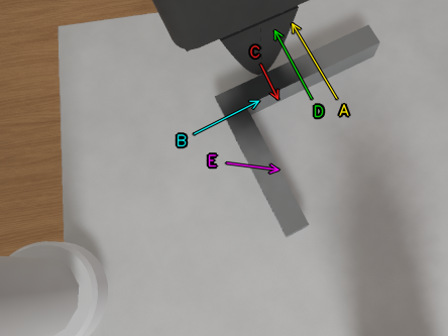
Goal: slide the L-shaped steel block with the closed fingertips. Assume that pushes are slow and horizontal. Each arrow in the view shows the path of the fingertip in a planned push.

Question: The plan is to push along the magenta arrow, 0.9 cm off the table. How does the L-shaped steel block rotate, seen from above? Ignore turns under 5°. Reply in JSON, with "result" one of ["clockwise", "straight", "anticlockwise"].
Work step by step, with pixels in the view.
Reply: The push goes from (226, 163) to (278, 169).
In the view, it goes mostly right.
The center of mass is at (285, 114).
The push's line passes below the center of mass.
Pushing right, below the center of mass, turns it counterclockwise.
Answer: {"result": "anticlockwise"}
